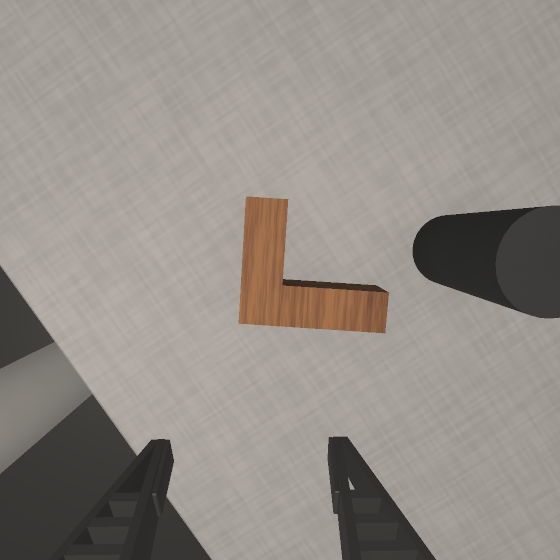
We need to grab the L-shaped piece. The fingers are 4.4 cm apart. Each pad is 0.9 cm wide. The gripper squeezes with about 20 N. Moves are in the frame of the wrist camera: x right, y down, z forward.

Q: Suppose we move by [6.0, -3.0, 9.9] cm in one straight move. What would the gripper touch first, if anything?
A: Nothing
